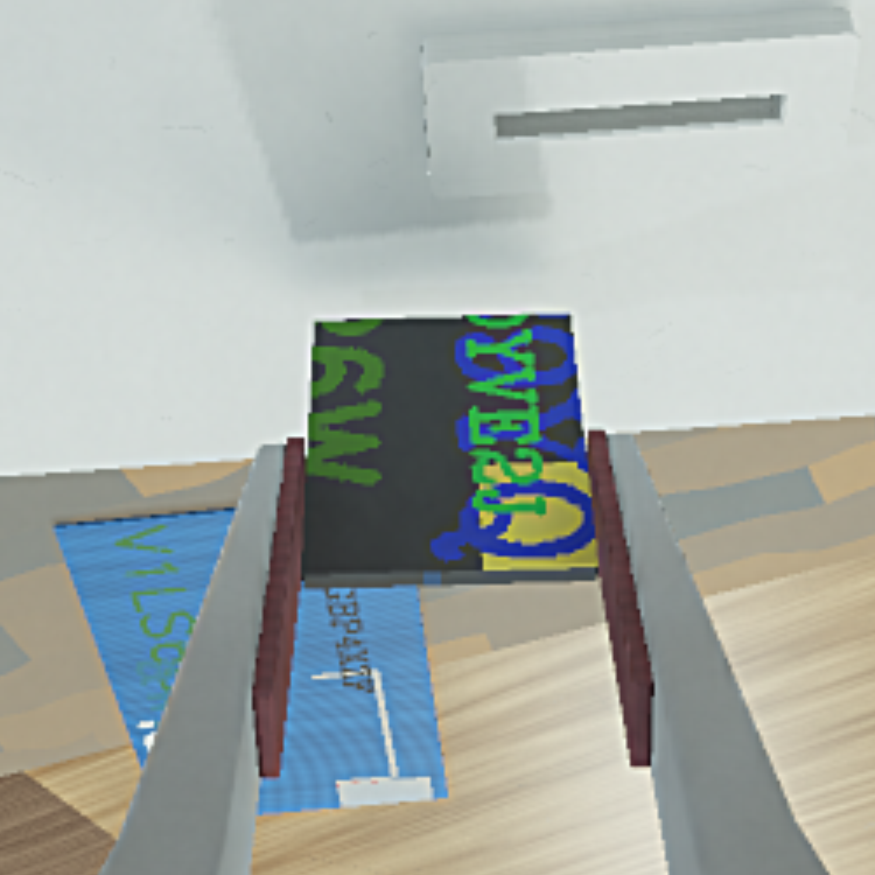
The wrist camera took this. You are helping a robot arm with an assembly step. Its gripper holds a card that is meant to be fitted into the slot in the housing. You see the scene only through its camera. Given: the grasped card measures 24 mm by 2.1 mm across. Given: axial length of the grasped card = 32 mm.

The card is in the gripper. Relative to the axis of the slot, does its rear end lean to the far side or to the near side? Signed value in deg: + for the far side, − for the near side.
-3

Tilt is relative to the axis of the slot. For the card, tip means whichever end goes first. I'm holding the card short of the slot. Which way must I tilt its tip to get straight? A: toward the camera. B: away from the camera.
A

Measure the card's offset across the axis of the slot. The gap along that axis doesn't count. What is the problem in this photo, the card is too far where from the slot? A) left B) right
A

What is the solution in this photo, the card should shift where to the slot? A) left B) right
B

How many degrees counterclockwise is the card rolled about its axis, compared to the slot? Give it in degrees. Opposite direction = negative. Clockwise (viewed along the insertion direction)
-1

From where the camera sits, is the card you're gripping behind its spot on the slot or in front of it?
Behind

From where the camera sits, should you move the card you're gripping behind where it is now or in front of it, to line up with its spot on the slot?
In front

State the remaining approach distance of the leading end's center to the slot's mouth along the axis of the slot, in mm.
0.6 mm

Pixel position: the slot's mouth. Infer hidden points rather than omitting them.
(639, 118)

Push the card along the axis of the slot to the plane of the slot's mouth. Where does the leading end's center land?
(442, 319)

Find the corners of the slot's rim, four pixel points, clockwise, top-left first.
(496, 117), (783, 96), (780, 120), (496, 140)

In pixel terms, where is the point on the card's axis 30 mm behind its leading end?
(449, 560)

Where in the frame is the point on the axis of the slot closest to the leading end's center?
(640, 123)

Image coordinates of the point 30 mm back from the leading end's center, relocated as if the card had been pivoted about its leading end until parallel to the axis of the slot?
(461, 572)
